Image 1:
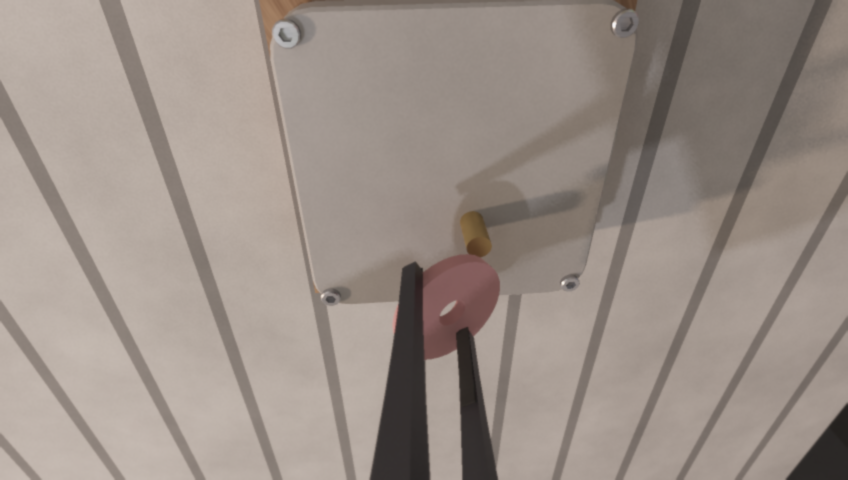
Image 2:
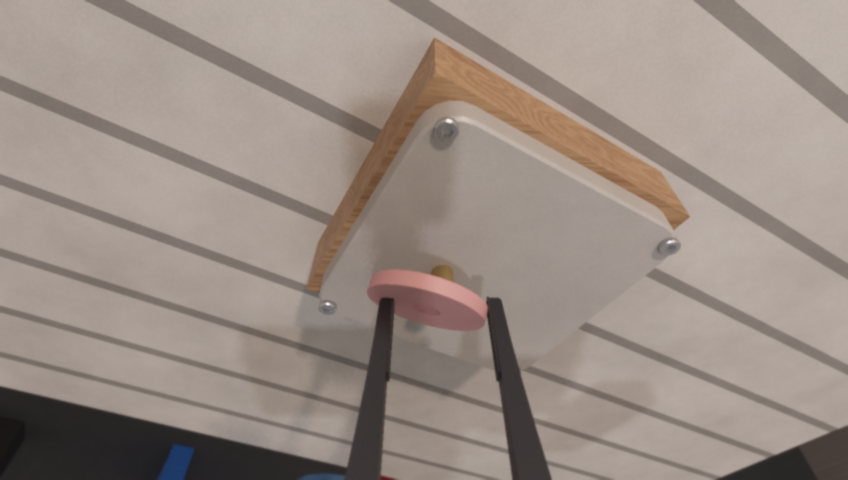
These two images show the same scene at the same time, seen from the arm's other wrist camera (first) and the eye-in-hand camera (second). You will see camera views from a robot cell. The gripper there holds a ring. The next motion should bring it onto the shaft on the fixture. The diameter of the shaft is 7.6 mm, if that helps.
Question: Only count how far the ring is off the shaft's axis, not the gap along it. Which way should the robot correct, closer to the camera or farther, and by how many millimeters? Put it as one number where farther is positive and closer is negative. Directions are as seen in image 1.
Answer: -9.7 mm
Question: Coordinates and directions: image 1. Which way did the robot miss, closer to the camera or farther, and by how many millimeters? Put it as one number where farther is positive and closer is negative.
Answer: +9.7 mm
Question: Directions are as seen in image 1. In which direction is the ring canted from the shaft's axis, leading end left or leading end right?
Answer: Left
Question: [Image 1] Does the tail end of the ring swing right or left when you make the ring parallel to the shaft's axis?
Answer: Left
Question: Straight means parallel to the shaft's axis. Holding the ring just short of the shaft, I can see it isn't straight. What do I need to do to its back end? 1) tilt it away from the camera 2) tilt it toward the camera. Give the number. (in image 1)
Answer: 2
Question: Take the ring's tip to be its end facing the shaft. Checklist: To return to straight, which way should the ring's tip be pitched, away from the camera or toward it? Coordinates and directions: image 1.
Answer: The tip should be pitched 8° away from the camera.
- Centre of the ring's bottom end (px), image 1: [444, 303]
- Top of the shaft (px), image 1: [479, 247]
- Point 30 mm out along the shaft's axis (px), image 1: [499, 318]
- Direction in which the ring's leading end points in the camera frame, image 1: [-0.53, -0.51, 0.68]
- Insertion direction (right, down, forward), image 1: [-0.07, -0.57, 0.82]
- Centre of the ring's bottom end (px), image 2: [428, 295]
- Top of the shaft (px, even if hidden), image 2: [443, 304]
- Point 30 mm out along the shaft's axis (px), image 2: [446, 386]
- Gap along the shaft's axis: 10.3 mm
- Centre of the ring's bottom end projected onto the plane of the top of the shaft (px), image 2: [428, 269]
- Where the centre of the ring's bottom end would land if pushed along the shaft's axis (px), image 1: [440, 281]
